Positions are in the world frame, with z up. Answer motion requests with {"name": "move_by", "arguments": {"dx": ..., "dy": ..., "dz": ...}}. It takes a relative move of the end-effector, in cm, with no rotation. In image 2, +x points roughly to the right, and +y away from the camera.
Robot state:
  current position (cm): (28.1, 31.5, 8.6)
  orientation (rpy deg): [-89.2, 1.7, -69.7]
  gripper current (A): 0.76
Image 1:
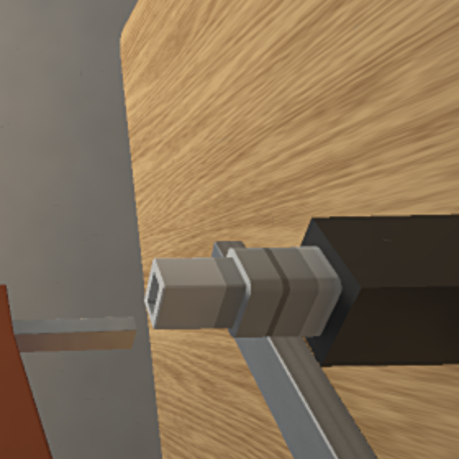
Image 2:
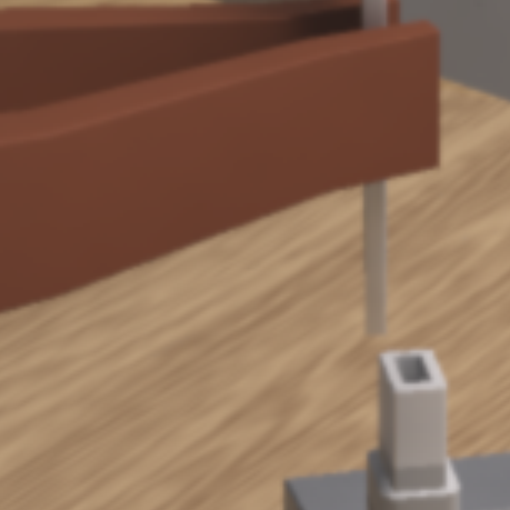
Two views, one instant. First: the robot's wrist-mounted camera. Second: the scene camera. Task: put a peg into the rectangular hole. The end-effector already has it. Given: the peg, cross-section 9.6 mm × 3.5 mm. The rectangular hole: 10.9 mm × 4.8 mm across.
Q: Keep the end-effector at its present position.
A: {"name": "move_by", "arguments": {"dx": 0.0, "dy": 0.0, "dz": 0.0}}
